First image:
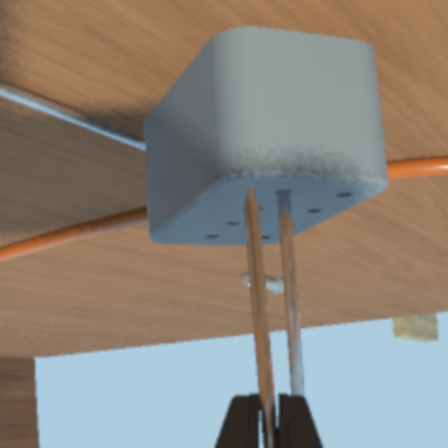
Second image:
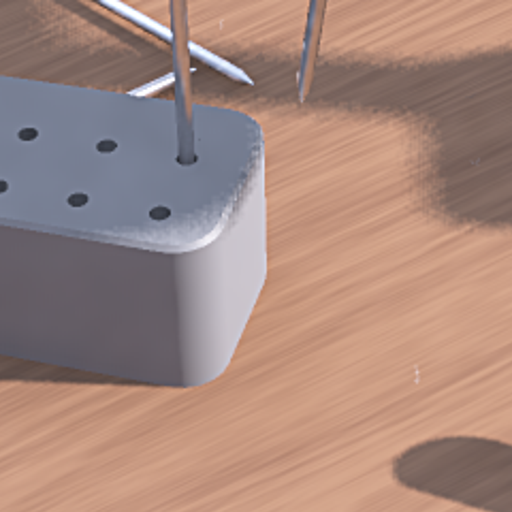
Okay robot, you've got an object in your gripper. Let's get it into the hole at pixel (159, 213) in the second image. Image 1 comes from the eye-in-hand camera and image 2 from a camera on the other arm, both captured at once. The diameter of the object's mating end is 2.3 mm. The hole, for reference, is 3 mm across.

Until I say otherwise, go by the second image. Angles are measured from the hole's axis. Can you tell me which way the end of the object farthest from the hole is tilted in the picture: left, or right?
Right
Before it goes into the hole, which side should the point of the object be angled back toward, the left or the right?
It should be angled back toward the right.
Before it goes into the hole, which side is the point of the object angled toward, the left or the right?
It's angled toward the left.
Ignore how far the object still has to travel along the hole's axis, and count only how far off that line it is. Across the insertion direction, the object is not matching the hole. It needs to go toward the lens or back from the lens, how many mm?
Toward the lens, 18 mm.
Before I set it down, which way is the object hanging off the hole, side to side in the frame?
Right
